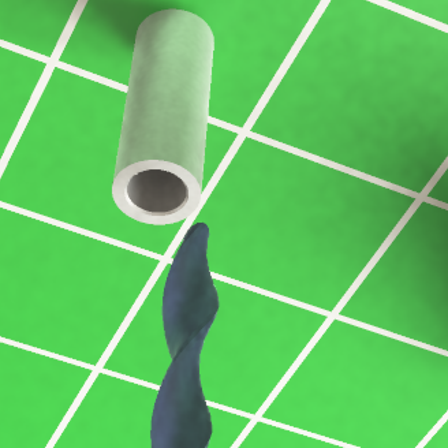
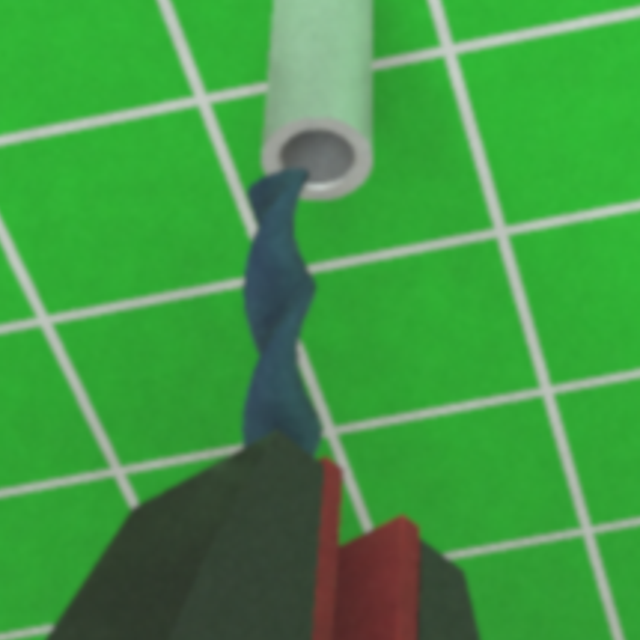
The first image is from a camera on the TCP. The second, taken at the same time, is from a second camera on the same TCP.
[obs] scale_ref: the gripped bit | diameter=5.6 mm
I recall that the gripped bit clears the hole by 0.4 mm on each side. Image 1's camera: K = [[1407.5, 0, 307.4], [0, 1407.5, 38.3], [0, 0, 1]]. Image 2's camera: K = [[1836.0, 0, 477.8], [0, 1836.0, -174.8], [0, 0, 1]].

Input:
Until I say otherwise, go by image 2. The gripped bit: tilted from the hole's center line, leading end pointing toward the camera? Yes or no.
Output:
no

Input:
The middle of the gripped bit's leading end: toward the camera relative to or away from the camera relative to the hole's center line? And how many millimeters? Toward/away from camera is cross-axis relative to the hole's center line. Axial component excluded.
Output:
toward, 3.3 mm

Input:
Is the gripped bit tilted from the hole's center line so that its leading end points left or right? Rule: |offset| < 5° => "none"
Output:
none

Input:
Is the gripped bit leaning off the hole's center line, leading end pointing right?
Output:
no
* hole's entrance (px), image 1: (156, 192)
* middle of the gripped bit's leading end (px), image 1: (195, 239)
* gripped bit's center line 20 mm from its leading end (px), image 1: (183, 407)
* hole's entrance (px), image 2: (317, 159)
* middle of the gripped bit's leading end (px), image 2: (278, 183)
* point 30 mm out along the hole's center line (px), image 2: (306, 440)
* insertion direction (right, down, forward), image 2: [-0.05, -0.52, 0.85]
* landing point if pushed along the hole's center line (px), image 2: (282, 128)
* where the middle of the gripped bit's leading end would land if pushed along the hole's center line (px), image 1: (199, 193)
